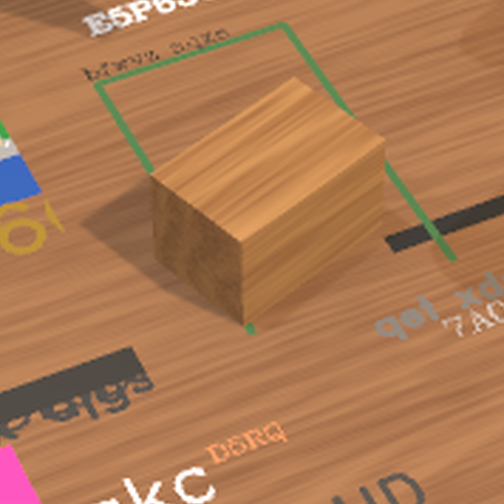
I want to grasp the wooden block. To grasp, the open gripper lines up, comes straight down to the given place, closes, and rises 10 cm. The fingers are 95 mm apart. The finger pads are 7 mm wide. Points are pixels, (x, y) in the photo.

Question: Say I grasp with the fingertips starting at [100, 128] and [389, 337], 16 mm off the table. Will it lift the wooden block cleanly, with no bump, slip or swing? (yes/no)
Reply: yes
